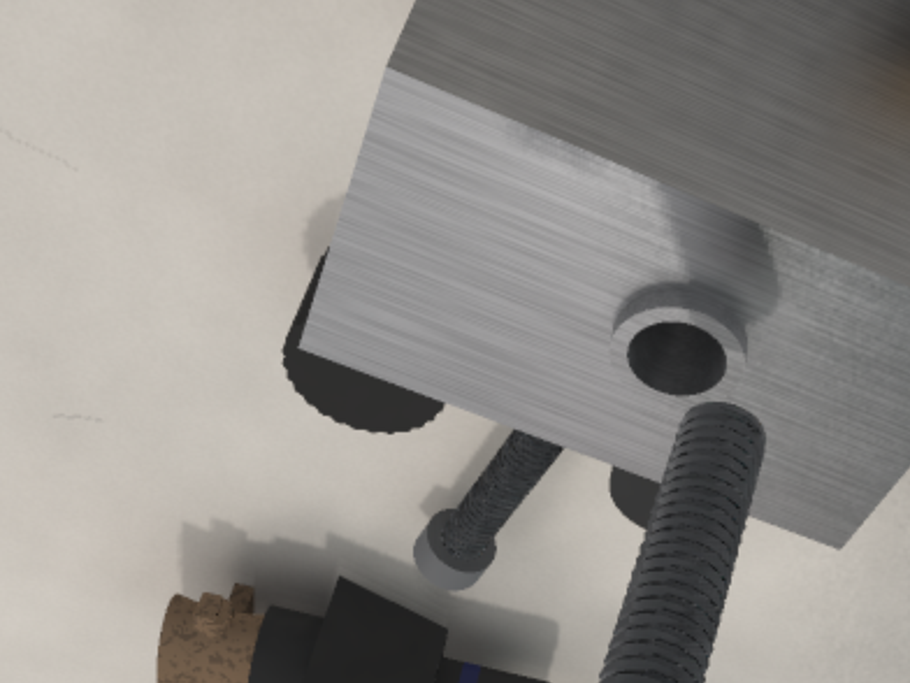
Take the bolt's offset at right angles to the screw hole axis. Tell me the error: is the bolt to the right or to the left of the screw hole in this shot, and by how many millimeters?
To the right, 5 millimeters

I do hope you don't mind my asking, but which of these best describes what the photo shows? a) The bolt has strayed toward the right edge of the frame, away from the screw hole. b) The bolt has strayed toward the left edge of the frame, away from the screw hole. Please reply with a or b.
a

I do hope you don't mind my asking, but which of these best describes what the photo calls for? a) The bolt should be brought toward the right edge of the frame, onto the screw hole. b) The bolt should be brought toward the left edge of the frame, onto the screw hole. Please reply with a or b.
b

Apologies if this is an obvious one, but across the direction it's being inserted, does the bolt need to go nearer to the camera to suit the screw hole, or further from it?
further

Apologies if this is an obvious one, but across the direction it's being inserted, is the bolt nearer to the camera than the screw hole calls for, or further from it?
nearer

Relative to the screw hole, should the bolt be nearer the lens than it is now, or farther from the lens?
Farther

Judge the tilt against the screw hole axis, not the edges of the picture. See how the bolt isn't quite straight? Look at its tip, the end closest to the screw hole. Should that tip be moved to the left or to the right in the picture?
Left
